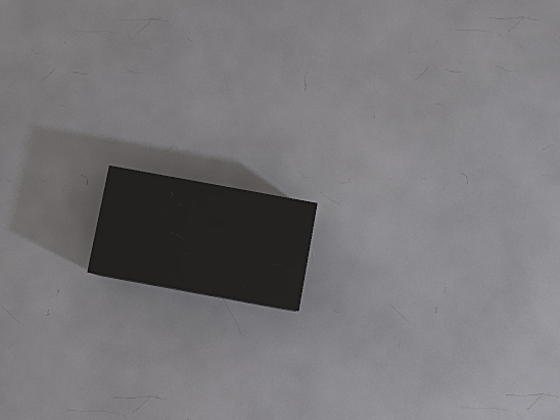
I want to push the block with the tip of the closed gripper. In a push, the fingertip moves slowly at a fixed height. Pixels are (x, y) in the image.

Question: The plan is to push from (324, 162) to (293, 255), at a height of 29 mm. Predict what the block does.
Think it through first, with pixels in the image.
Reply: In the image, it goes mostly down.
The center of mass is at (204, 240).
The push's line passes right of the center of mass.
Pushing down, right of the center of mass, turns it clockwise.
Answer: It slides, and turns clockwise by about 30° (seen from above).
